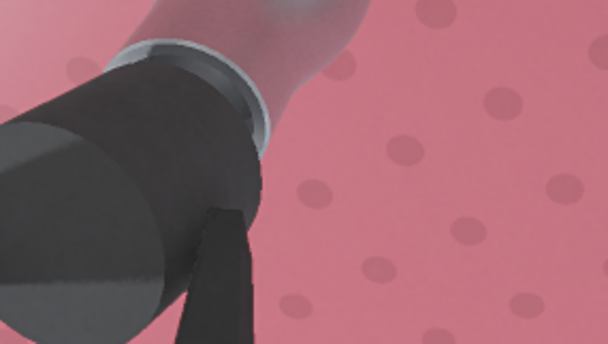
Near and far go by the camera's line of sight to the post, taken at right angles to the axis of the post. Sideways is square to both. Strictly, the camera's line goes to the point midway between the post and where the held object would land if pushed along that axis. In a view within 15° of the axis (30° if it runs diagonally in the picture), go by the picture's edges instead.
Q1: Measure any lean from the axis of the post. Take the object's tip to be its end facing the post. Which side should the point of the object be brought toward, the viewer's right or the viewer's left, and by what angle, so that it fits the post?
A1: The viewer's left, 15°
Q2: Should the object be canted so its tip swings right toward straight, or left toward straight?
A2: Left
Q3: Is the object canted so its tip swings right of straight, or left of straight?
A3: Right
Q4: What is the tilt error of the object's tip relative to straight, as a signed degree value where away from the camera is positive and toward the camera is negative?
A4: +6°
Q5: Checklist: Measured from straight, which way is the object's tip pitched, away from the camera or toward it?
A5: The tip is pitched 6° away from the camera.
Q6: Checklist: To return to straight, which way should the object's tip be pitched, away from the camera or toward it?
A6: The tip should be pitched 6° toward the camera.
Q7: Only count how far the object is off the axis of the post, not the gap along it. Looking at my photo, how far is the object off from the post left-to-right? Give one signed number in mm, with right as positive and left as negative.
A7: +1 mm
